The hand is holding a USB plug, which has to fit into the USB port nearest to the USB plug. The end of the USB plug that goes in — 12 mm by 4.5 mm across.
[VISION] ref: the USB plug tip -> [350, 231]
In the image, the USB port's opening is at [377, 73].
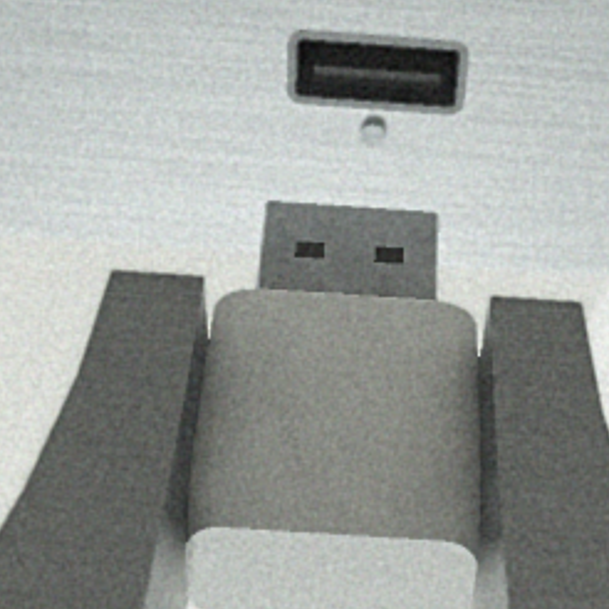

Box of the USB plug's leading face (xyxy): [264, 197, 439, 264]
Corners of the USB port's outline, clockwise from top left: [296, 37], [461, 49], [455, 107], [294, 96]
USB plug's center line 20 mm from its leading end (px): [339, 417]
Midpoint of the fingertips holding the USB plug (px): [342, 365]
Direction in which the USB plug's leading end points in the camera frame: [0.02, -0.73, 0.68]
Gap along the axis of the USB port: 18.3 mm
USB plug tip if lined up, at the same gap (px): [370, 210]
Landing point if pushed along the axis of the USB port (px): [359, 93]
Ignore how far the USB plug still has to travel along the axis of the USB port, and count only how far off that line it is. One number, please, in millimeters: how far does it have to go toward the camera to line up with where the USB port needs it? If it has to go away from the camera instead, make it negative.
+1.8 mm
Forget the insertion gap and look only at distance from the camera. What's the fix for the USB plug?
Move it toward the camera.
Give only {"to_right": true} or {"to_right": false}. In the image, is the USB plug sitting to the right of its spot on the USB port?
{"to_right": false}
